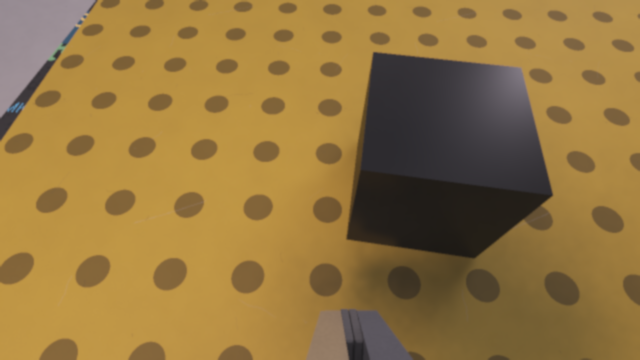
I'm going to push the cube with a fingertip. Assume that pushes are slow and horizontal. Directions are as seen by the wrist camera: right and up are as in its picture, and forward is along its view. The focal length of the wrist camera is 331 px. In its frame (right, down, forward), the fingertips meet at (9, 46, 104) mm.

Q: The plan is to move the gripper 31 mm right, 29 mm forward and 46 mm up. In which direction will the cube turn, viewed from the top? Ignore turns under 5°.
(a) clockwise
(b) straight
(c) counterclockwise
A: b

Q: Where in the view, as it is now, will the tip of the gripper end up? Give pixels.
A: (419, 179)

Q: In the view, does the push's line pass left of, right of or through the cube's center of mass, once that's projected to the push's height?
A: Through it
